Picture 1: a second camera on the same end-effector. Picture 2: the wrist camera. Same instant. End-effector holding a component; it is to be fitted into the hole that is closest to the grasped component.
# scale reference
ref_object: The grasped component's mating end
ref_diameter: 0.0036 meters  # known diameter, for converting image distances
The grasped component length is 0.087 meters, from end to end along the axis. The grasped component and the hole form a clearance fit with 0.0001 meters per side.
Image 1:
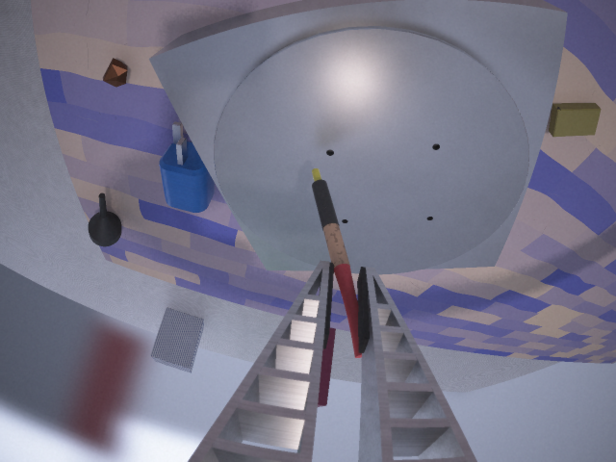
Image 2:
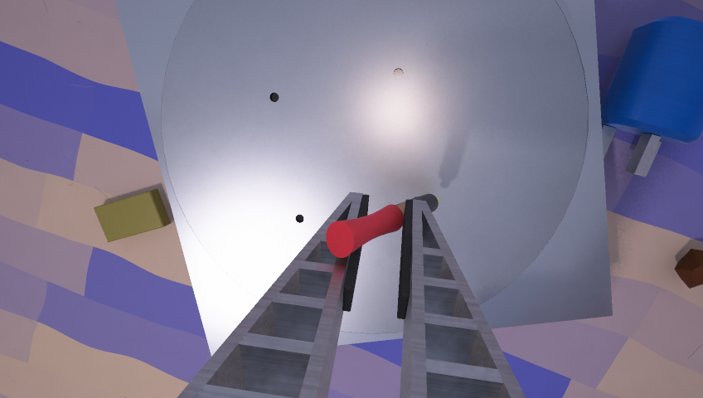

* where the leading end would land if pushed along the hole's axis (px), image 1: (318, 156)
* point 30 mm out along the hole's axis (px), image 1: (324, 195)
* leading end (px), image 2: (434, 200)
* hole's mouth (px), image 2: (417, 200)
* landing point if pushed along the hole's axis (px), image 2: (432, 195)
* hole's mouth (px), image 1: (330, 152)
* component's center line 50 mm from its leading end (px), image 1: (340, 263)
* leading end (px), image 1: (315, 170)

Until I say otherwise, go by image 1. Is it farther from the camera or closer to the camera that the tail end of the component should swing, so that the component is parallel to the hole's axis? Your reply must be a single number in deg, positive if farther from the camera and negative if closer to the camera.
-3.2

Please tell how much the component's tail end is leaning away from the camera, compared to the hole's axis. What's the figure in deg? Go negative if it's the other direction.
+3.2

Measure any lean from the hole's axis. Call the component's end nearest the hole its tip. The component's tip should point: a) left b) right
b
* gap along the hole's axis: 11.4 mm
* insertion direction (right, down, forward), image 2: [0.10, -0.22, 0.97]
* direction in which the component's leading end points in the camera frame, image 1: [-0.18, -0.83, 0.53]

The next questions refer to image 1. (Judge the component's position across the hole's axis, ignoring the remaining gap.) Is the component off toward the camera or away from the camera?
away from the camera

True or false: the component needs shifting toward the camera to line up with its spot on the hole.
True
